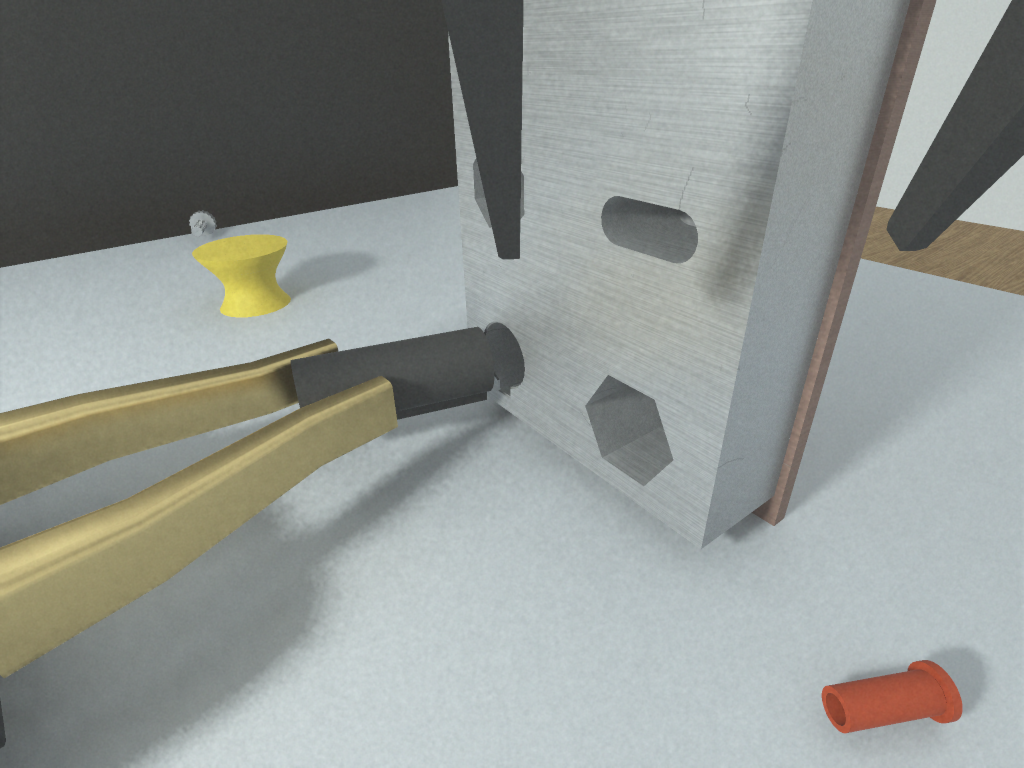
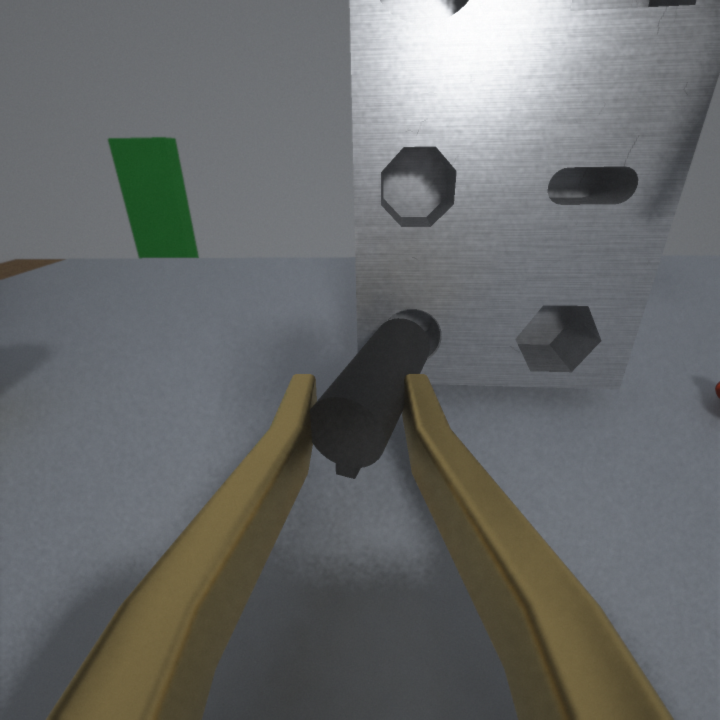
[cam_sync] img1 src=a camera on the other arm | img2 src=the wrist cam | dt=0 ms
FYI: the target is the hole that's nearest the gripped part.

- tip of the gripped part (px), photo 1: (482, 359)
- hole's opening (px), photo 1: (503, 355)
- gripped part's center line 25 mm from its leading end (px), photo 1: (415, 372)
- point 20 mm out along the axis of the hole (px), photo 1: (456, 372)
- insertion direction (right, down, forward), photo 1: [0.80, -0.32, 0.51]
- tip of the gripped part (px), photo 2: (401, 345)
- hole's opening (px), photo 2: (411, 337)
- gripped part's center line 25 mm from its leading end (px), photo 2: (384, 372)
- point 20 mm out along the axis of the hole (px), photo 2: (412, 358)
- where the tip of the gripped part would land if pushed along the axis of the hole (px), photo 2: (401, 339)
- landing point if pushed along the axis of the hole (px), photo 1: (496, 354)
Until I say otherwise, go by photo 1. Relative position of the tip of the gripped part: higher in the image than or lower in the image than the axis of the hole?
higher
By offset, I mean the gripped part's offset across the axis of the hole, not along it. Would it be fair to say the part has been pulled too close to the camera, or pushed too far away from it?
pushed
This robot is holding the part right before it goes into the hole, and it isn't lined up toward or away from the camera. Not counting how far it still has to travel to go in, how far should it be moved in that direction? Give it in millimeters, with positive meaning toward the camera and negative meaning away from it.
+4.1 mm
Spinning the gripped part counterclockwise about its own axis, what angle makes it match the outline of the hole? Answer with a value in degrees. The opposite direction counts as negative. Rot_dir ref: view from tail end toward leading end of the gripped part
1
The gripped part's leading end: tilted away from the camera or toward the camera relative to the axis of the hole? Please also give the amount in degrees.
12 degrees toward
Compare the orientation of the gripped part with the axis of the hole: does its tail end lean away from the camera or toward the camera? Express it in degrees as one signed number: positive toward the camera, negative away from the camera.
-12
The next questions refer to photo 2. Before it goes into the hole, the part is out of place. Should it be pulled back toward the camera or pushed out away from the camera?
Pulled back
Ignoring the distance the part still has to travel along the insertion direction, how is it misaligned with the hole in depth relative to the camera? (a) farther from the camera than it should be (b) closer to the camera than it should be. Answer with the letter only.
a
